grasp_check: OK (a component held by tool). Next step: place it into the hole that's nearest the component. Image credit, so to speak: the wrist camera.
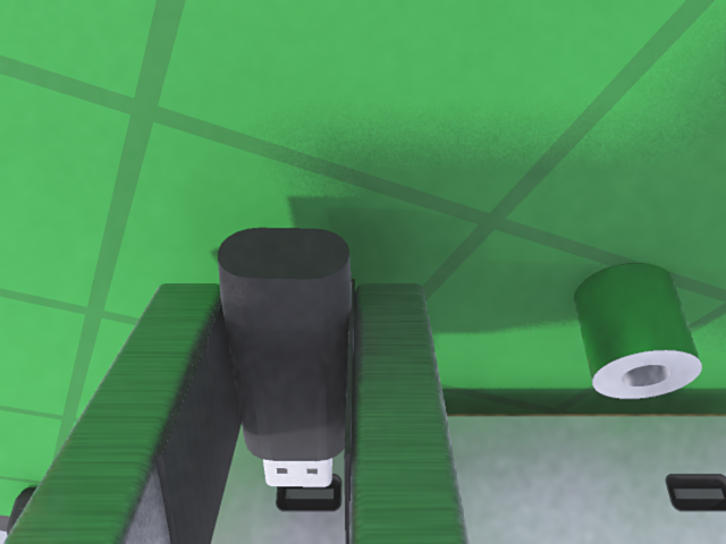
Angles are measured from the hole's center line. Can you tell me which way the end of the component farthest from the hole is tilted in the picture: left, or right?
Right
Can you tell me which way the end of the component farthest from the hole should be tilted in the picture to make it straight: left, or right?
Left
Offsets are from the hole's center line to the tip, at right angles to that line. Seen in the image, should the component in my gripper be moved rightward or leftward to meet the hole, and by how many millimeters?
Rightward, 1 mm
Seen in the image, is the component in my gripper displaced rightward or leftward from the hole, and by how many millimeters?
Leftward, 1 mm
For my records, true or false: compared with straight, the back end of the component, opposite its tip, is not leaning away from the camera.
False
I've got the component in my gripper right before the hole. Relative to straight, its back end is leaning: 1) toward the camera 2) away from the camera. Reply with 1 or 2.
2
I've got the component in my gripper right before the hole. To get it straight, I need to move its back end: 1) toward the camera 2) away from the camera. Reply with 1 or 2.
1
